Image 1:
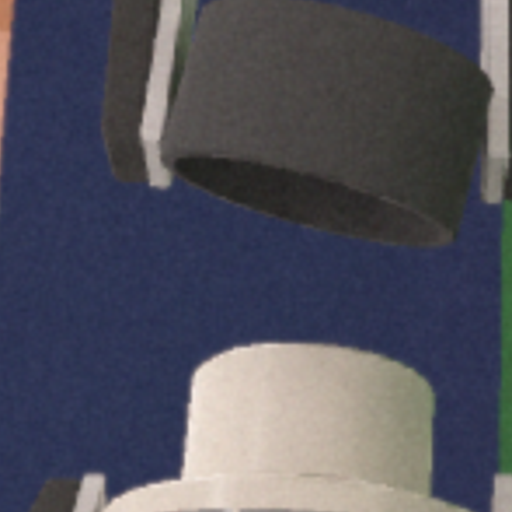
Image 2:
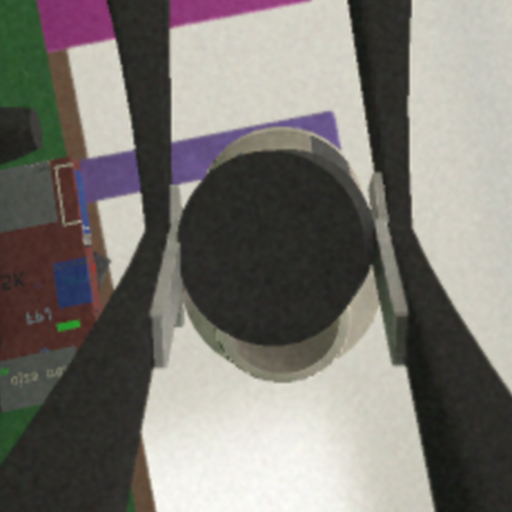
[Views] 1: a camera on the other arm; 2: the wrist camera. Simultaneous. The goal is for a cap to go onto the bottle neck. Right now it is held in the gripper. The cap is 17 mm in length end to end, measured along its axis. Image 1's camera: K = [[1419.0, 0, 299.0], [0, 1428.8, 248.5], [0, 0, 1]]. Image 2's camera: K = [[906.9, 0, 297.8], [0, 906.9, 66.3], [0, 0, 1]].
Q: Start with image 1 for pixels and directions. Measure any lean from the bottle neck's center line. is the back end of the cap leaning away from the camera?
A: no
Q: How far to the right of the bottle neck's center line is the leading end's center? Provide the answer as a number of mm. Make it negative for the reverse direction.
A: -2.3
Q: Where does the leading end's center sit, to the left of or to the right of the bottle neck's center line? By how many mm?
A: Left, 2.3 mm
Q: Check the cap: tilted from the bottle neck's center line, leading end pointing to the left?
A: Yes
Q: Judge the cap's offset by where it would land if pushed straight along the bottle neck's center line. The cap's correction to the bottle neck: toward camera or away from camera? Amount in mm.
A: Away from camera, 24.4 mm.
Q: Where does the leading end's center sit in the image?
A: (306,202)
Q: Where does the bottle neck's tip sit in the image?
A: (313,386)
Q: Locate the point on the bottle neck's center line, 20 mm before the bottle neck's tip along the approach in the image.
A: (323,238)
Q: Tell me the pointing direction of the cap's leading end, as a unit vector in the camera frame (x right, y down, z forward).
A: [-0.26, 0.96, -0.14]
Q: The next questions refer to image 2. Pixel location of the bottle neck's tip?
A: (282,322)
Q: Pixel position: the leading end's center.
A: (287,236)
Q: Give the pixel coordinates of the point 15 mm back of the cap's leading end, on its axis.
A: (271,246)
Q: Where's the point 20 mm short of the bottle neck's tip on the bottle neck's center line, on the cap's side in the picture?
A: (283,372)
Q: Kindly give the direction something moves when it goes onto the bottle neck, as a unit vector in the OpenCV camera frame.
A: [-0.02, -0.21, 0.98]
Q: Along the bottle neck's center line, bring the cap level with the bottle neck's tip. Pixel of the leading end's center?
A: (287,213)
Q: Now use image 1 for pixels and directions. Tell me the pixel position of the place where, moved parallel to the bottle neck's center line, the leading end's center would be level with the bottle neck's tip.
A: (298,307)
